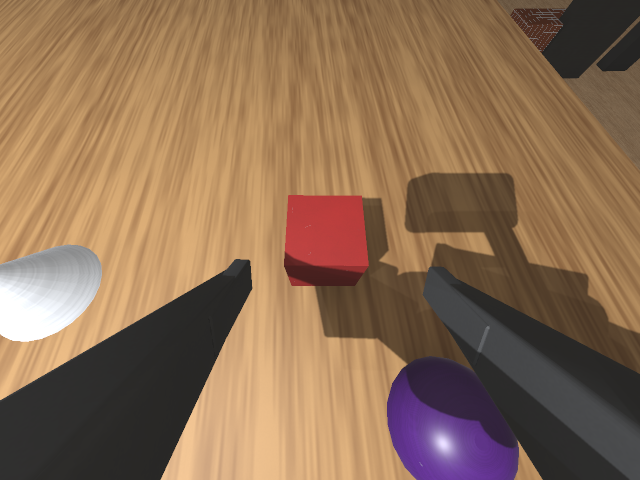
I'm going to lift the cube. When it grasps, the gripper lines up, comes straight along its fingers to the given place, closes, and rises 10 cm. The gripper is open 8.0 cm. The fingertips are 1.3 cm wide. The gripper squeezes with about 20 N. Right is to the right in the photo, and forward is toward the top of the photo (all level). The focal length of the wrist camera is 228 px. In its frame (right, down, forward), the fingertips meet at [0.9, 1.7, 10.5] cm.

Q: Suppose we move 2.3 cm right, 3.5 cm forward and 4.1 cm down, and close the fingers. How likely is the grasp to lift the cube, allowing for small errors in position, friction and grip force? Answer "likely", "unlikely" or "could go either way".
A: unlikely

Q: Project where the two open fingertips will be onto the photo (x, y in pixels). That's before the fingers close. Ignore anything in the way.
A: [305, 241] and [421, 246]
